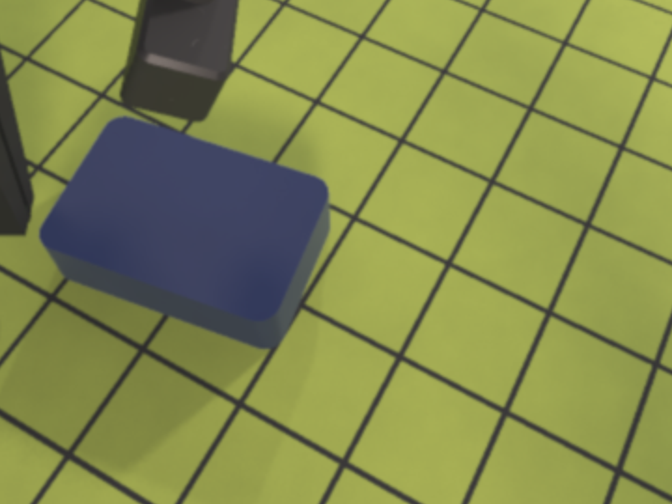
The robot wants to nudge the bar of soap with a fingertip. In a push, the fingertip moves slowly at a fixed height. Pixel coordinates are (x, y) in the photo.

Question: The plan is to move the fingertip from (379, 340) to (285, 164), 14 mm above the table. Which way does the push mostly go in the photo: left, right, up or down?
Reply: up

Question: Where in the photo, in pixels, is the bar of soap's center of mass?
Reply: (192, 228)

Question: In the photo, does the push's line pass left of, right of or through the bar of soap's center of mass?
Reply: Right of it

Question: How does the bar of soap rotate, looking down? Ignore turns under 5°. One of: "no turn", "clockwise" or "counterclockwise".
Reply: counterclockwise
